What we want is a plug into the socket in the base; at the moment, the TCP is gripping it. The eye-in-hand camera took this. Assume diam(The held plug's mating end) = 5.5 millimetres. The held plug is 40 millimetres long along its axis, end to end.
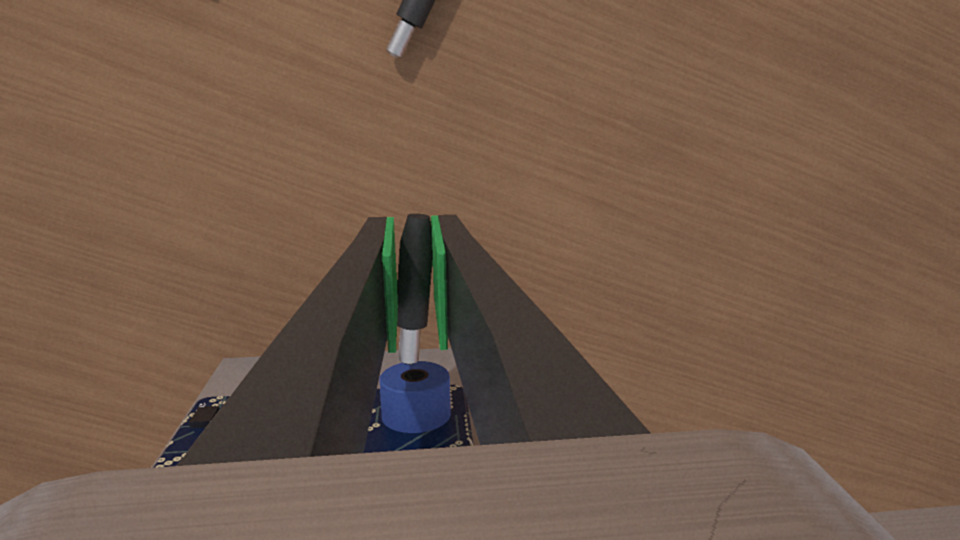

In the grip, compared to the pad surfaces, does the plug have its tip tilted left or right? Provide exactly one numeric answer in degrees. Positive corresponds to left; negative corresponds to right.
+6
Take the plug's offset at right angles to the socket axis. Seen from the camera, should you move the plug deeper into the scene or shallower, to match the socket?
Deeper
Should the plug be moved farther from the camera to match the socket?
Yes
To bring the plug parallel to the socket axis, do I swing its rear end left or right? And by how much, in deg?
6° left
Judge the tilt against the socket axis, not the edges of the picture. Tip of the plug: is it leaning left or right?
Left.
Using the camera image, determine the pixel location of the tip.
(408, 361)
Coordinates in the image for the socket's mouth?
(414, 375)
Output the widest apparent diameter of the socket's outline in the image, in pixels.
21
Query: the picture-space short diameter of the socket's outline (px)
9
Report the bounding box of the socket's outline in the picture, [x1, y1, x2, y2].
[404, 370, 425, 380]
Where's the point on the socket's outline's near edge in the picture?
(414, 380)
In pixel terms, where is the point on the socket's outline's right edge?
(425, 374)
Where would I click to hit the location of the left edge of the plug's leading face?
(401, 361)
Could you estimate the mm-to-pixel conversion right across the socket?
3.7
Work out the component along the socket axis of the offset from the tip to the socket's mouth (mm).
5
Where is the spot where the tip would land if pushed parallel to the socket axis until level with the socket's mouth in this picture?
(409, 379)
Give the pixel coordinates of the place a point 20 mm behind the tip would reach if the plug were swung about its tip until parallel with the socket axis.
(404, 291)
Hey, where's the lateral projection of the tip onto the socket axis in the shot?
(413, 357)
